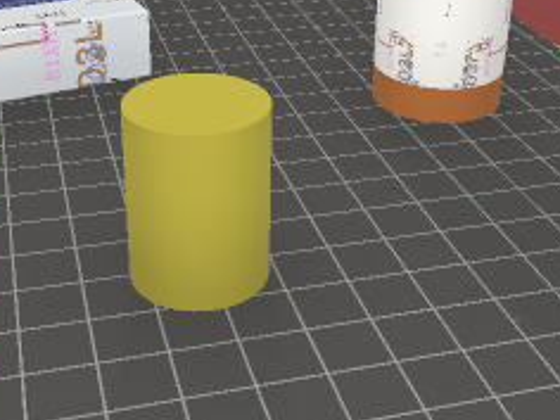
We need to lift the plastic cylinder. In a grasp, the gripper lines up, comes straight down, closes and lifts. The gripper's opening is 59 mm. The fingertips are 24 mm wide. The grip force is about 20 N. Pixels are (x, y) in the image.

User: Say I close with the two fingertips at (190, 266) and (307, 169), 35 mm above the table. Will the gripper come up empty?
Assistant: Yes.
